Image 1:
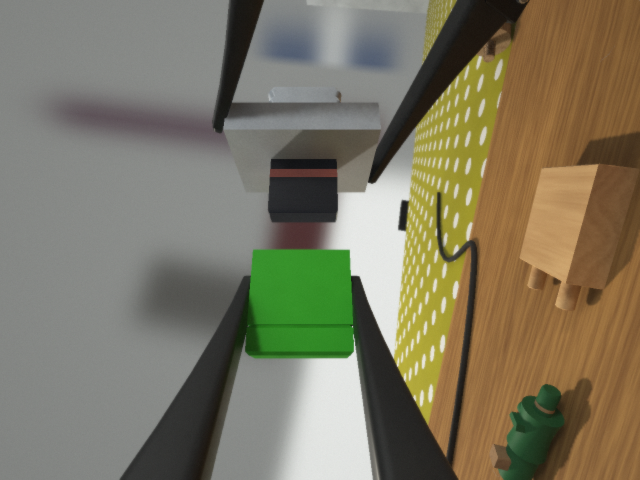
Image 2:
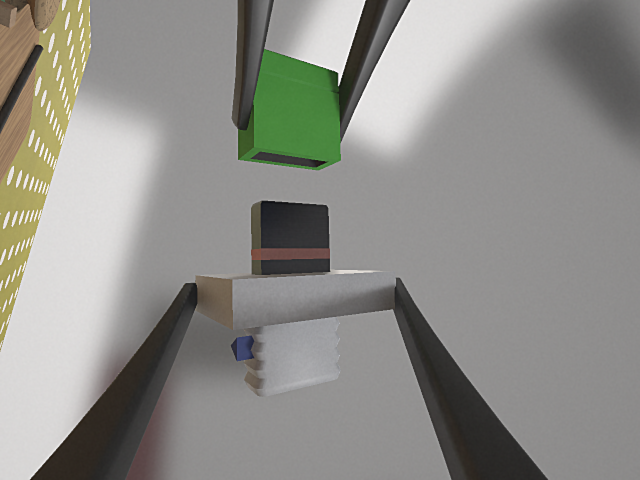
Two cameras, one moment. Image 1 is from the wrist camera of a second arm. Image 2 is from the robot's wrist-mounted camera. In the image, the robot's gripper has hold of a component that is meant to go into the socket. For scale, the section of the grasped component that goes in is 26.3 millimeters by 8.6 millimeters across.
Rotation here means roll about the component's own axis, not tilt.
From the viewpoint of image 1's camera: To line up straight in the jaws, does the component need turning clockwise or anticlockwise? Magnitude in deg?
29.7° clockwise
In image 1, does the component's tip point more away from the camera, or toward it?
Toward
